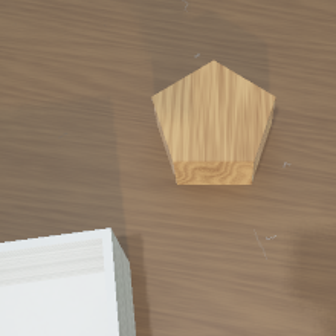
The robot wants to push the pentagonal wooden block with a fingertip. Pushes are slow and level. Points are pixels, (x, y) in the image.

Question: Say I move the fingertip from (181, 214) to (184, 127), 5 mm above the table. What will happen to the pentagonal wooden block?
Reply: It slides, and turns clockwise by about 35° (seen from above).
